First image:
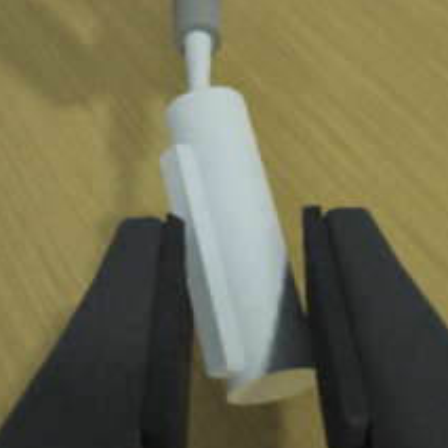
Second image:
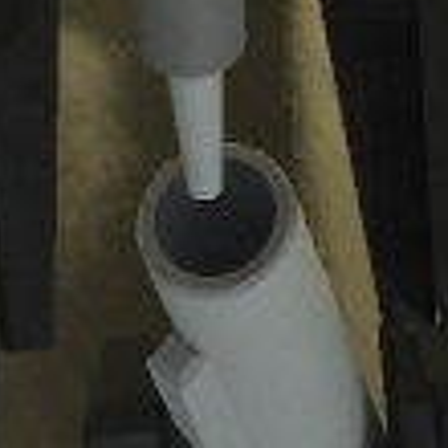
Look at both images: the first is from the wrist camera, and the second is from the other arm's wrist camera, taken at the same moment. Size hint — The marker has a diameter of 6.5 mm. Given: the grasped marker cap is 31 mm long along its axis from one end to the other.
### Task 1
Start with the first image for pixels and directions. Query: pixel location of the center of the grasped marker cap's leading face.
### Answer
(202, 108)

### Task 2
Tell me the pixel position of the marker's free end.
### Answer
(199, 104)

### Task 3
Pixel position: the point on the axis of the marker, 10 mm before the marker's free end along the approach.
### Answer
(200, 173)

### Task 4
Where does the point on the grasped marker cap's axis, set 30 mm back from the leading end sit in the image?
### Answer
(271, 374)

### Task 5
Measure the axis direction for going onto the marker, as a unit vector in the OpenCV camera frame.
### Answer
[-0.01, -0.68, 0.74]

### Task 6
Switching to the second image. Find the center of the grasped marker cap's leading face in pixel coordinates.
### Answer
(214, 215)

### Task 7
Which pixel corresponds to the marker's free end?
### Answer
(204, 186)

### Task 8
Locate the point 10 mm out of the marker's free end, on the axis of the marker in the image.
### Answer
(216, 322)

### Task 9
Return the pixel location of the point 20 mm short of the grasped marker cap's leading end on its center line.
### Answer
(293, 403)

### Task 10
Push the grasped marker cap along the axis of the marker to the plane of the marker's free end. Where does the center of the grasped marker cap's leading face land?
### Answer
(213, 196)

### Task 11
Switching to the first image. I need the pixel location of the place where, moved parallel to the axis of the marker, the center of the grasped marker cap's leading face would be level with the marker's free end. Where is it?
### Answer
(202, 99)

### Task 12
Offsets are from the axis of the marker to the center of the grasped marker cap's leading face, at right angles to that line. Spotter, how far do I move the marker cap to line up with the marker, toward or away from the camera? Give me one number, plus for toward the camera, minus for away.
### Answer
-0.8 mm

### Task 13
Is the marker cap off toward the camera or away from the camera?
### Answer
toward the camera

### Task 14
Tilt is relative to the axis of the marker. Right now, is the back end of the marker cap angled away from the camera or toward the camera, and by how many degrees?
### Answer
Away from the camera, 11.7 degrees

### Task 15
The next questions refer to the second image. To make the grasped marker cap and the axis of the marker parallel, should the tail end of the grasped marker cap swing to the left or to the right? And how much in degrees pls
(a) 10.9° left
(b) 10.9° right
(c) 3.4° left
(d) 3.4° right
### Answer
a

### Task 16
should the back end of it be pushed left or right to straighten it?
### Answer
left
